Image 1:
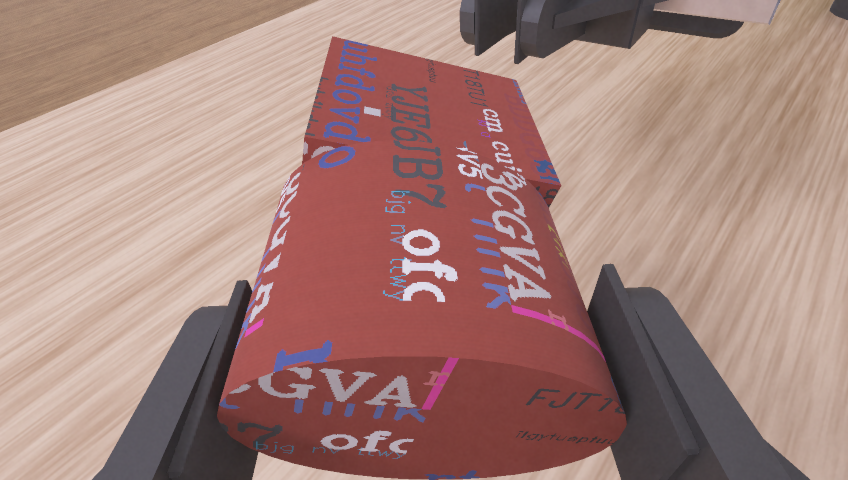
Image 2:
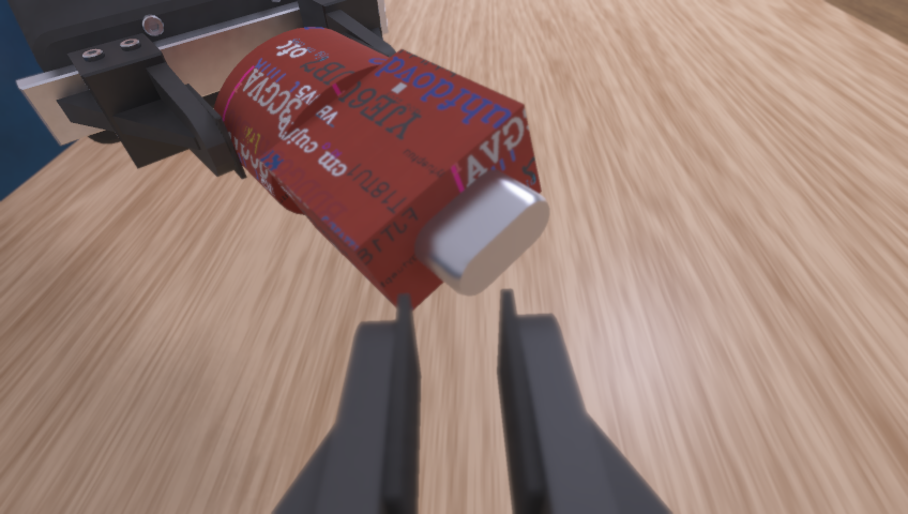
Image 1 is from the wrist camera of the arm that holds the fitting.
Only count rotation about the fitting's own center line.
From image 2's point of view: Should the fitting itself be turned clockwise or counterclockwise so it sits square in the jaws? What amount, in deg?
16 degrees clockwise
